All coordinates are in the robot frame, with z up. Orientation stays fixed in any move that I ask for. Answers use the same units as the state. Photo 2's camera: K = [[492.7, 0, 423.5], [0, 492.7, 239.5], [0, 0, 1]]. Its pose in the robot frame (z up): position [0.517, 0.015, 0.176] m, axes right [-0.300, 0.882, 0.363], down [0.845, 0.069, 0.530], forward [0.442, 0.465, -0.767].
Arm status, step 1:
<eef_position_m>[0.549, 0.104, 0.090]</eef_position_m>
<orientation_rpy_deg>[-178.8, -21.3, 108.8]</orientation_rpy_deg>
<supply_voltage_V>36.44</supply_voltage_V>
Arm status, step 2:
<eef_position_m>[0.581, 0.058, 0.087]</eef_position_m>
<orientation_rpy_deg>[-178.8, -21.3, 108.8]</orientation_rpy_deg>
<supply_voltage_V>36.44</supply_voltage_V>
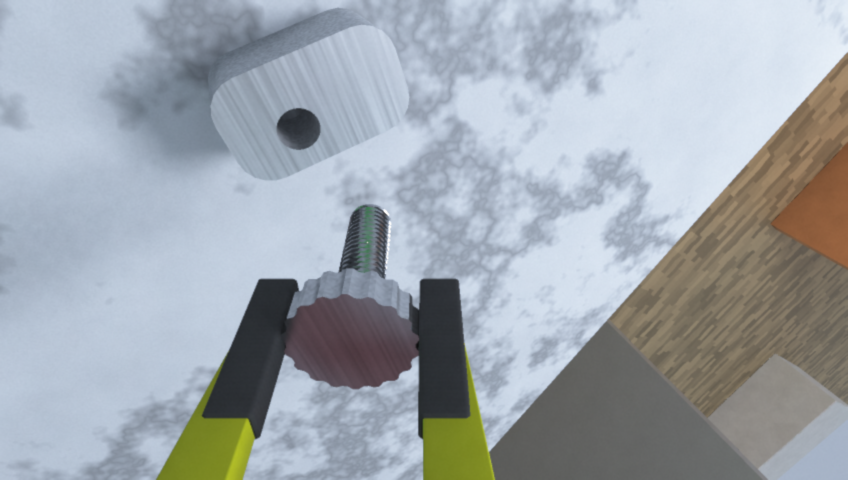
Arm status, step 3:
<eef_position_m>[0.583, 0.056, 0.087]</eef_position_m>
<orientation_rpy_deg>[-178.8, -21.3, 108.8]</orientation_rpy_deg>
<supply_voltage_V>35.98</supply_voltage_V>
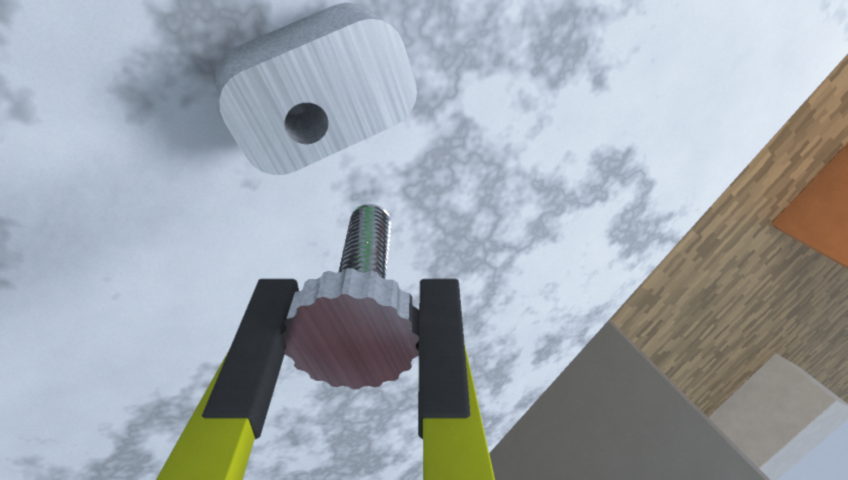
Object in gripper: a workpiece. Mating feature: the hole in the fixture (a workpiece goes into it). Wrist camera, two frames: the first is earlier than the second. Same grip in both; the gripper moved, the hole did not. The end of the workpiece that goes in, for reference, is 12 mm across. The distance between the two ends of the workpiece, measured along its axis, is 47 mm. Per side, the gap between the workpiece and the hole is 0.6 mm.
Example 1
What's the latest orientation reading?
[-178.8, -21.3, 108.8]
